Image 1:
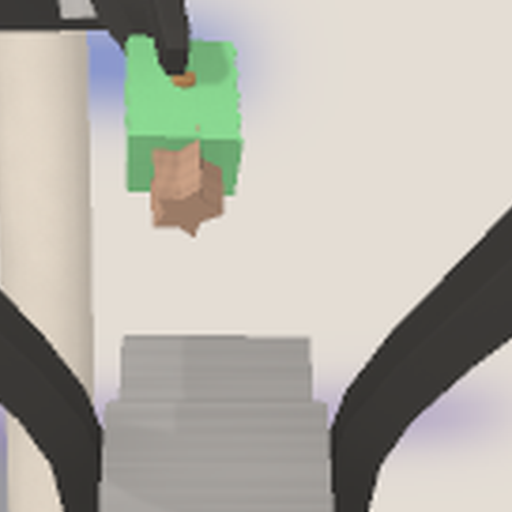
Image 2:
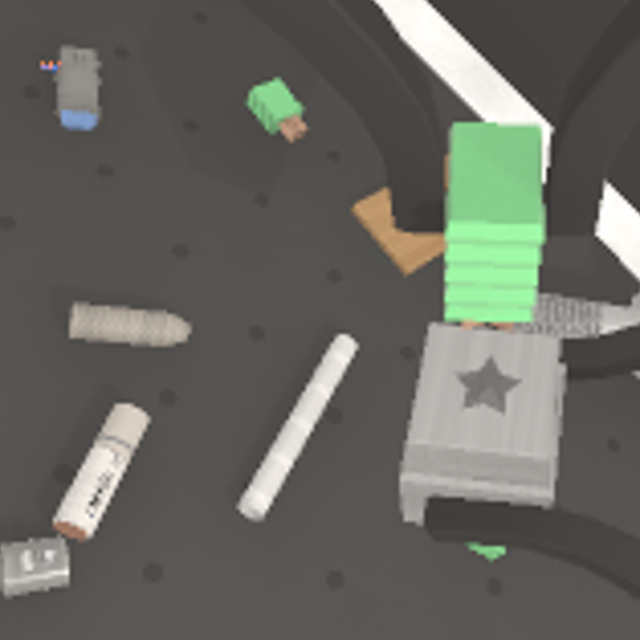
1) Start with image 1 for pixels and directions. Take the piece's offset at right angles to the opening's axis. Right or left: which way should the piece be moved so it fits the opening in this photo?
right
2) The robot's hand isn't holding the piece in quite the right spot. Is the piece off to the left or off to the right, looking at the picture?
It's off to the left.
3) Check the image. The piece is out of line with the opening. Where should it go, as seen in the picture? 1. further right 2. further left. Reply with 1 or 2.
1
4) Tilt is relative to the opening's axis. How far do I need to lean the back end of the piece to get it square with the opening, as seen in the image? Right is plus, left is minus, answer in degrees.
3°
